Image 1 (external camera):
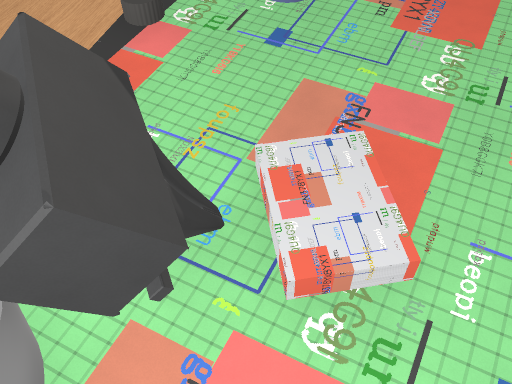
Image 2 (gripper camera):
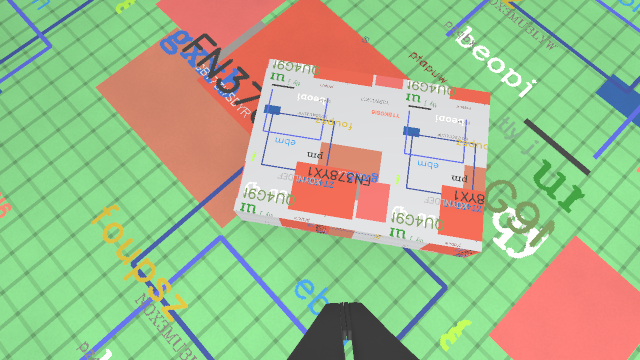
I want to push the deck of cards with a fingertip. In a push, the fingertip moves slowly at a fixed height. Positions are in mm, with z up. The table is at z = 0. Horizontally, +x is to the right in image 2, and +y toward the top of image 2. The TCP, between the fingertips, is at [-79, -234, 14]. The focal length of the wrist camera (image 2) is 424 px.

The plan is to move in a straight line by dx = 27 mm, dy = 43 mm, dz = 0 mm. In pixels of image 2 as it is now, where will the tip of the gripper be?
[409, 192]

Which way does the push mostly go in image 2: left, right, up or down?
up

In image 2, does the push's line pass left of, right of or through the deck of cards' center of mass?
Right of it

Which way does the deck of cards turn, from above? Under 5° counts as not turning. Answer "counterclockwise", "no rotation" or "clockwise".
counterclockwise
